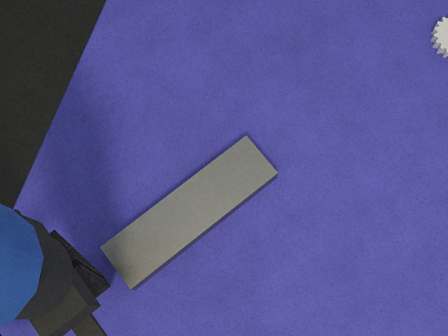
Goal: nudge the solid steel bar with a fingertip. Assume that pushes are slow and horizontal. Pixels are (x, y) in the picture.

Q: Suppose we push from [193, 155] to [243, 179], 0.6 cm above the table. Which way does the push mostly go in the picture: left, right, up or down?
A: right

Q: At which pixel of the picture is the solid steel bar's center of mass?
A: [191, 211]

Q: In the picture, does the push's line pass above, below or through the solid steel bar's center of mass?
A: Above it

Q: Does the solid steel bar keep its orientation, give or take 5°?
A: No
